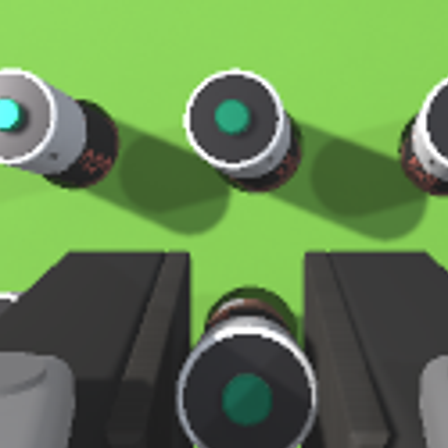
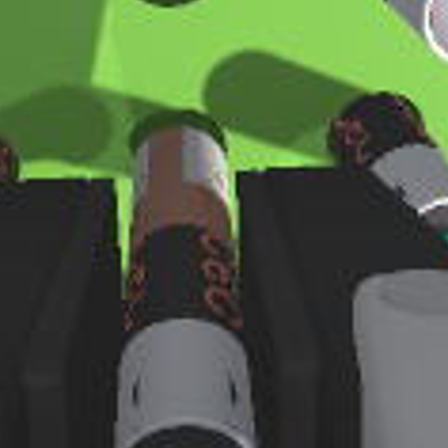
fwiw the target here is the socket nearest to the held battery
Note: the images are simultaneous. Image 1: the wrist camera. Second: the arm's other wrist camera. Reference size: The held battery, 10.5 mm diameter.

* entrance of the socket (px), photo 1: (250, 333)
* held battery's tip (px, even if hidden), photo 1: (247, 339)
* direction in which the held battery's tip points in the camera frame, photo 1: [0.00, 0.04, 1.00]
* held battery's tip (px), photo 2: (179, 165)
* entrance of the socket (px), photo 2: (175, 153)
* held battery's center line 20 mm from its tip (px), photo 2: (181, 271)
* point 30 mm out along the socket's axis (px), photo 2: (217, 317)
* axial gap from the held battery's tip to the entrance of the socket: 3 mm
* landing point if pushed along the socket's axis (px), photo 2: (175, 150)
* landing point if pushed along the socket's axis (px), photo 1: (250, 336)
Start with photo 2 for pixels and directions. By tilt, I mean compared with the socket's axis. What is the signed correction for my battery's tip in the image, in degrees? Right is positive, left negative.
-7°
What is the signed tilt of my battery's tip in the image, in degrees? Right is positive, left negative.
7°
